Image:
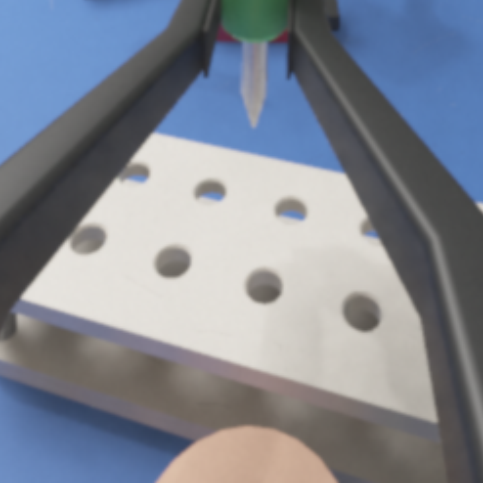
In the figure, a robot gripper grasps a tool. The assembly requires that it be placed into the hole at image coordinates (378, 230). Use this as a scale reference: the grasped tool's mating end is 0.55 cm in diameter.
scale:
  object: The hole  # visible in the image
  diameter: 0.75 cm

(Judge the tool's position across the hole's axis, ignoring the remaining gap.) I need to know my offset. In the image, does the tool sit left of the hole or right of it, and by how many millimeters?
Left of it, 27.9 mm
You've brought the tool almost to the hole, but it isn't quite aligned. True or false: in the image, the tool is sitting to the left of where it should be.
True
